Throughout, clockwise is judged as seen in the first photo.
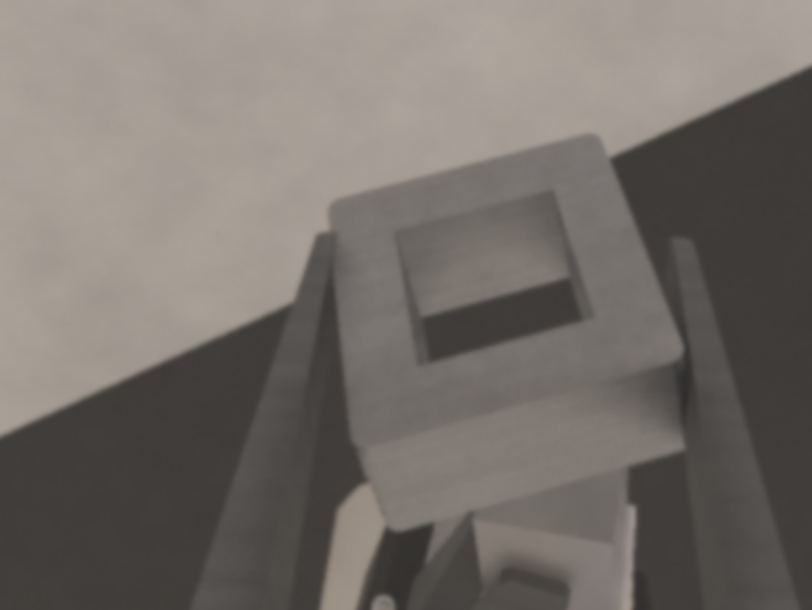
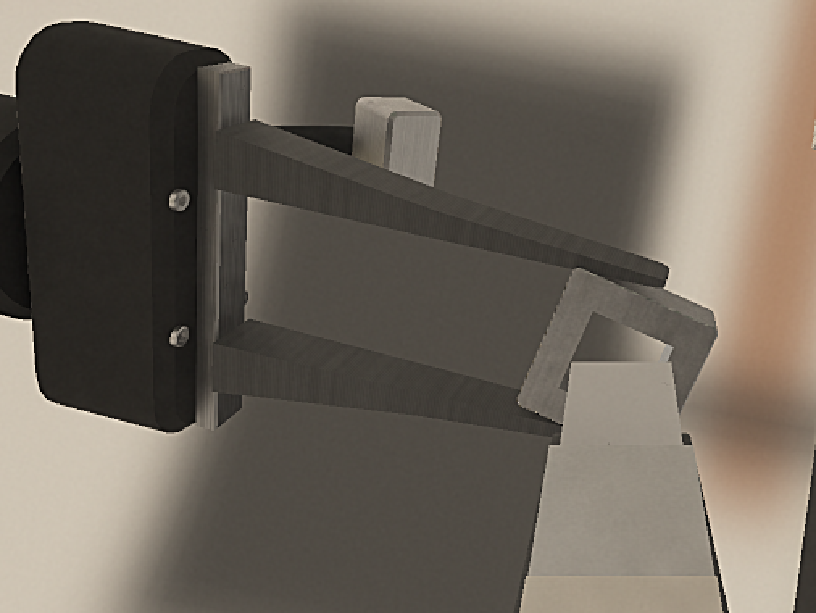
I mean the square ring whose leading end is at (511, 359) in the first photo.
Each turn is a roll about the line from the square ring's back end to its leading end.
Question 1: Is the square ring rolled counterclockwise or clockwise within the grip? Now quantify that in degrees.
12.5° counterclockwise
